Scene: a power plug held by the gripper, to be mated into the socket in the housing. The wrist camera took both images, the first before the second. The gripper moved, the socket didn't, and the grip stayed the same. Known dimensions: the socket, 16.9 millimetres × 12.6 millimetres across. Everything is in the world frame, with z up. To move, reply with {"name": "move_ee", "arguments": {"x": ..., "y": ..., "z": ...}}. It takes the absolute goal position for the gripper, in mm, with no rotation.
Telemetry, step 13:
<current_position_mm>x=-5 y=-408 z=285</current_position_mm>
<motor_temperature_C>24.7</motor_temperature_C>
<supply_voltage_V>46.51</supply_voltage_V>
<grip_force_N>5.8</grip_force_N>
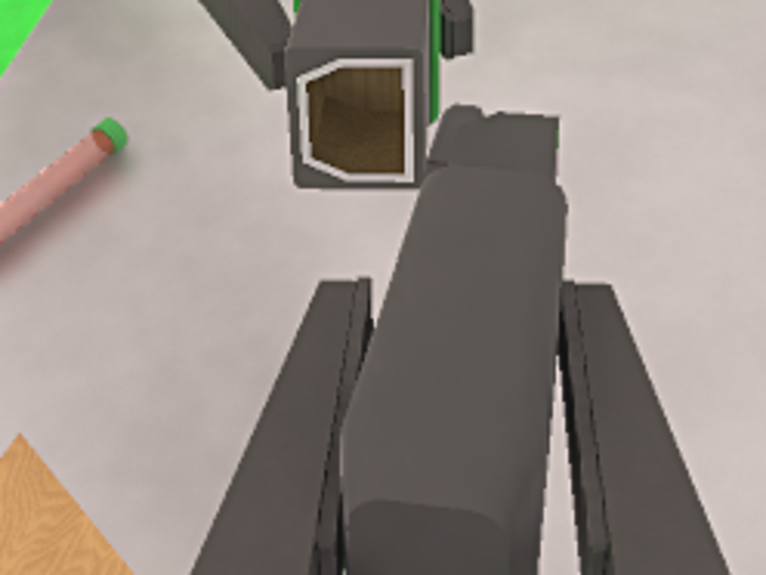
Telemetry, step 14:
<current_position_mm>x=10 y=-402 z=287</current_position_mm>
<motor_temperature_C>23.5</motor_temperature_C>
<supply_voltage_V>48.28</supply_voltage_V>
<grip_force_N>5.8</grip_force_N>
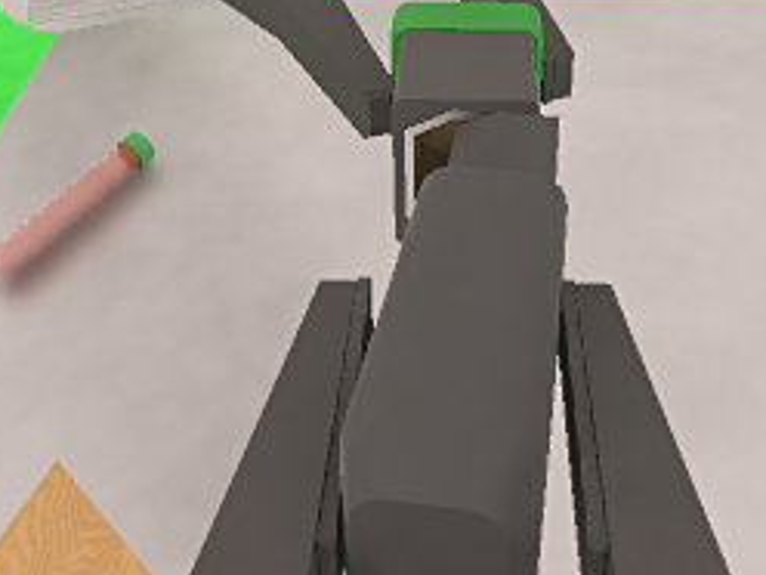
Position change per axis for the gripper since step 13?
x=15 y=6 z=2
